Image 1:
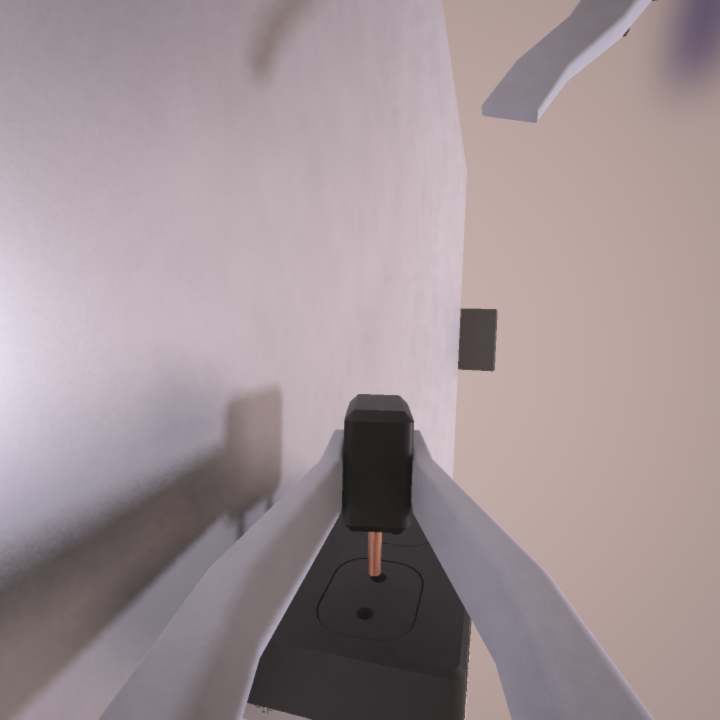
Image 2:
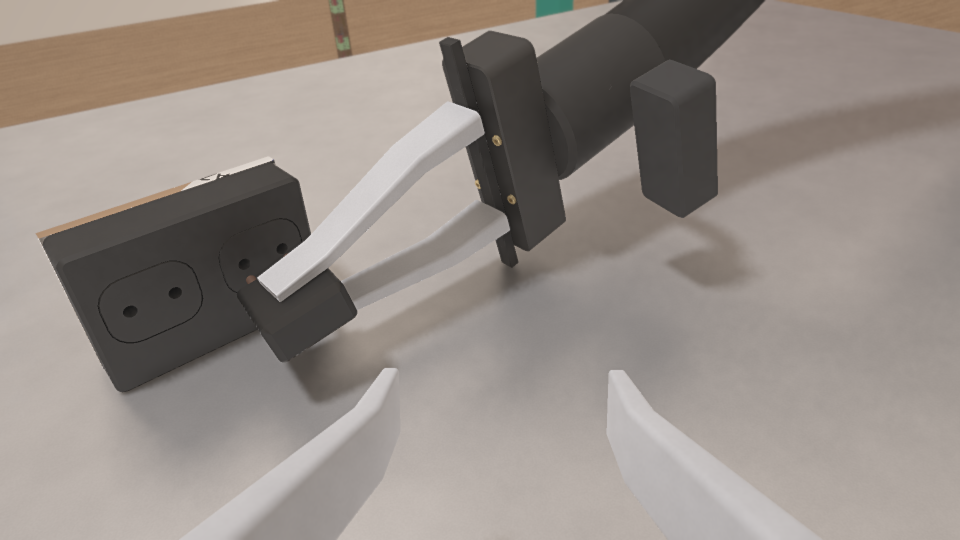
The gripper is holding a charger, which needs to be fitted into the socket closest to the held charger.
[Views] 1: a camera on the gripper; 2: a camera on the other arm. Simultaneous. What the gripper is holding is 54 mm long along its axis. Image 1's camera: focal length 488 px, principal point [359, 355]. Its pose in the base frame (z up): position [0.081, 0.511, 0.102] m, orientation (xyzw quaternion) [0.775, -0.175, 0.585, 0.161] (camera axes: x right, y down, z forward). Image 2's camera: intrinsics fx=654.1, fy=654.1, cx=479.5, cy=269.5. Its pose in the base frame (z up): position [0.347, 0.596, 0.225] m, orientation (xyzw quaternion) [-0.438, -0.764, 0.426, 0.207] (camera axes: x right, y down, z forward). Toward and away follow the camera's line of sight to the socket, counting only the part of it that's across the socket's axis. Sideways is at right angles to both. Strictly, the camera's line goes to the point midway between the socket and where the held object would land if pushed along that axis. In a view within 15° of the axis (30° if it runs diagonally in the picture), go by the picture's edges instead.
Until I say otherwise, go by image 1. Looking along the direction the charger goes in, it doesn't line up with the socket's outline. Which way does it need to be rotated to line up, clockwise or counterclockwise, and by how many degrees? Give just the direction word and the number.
clockwise 13

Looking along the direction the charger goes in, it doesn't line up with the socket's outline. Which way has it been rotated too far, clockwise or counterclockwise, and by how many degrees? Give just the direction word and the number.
counterclockwise 13

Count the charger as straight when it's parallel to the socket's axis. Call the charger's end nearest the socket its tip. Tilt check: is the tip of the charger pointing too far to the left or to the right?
left

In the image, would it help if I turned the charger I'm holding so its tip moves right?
Yes

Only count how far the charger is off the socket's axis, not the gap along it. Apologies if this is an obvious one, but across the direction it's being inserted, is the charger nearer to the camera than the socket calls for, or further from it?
further

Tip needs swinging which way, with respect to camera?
Away from the camera.

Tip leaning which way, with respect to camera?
Toward the camera.
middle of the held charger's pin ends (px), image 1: [373, 559]
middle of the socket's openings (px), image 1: [372, 594]
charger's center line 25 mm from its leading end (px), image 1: [376, 487]
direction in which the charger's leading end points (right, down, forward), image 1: [-0.03, 1.00, 0.07]
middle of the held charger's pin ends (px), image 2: [269, 268]
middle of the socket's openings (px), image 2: [263, 256]
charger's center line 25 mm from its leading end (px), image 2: [288, 292]
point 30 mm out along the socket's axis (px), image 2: [293, 281]
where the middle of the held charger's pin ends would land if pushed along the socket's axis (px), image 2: [258, 258]
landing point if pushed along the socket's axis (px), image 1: [373, 589]
